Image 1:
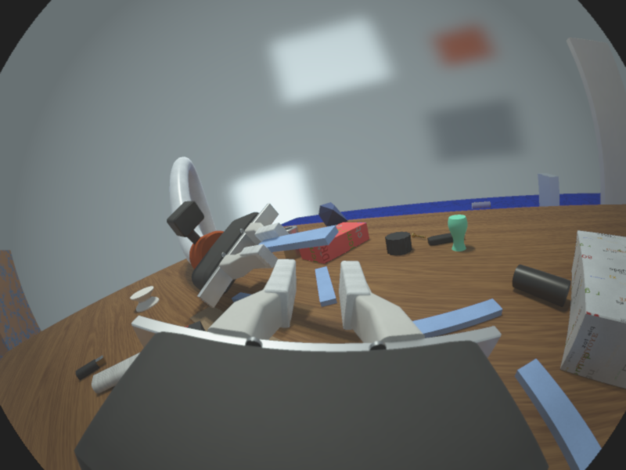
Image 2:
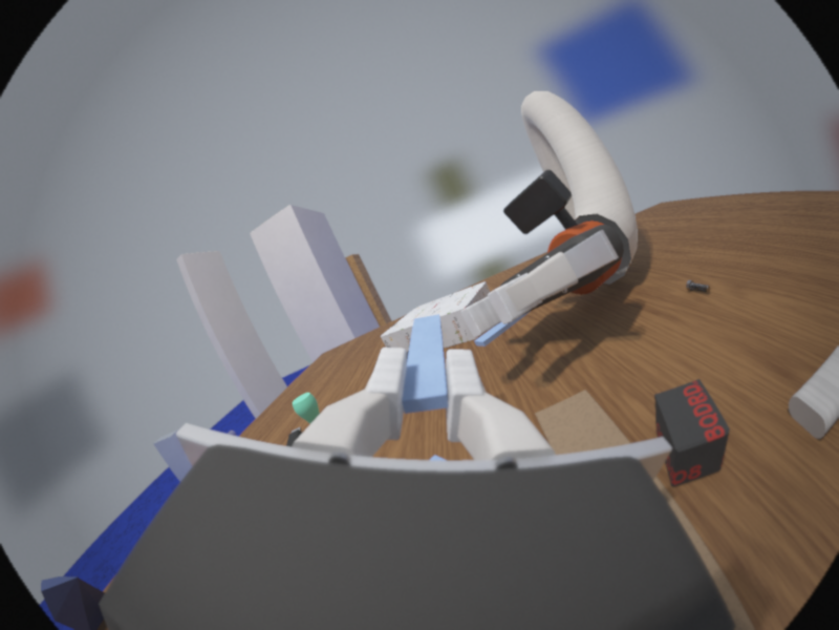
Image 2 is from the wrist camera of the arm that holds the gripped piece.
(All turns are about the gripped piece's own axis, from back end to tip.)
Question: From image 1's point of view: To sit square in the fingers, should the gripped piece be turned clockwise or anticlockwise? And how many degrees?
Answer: 12° anticlockwise
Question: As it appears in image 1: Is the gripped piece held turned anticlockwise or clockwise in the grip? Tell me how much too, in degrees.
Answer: 12° clockwise
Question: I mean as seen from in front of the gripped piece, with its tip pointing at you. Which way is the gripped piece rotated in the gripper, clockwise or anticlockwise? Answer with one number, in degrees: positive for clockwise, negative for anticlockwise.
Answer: +12
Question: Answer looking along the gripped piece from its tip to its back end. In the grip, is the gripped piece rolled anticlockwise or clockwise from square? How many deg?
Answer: 12° clockwise
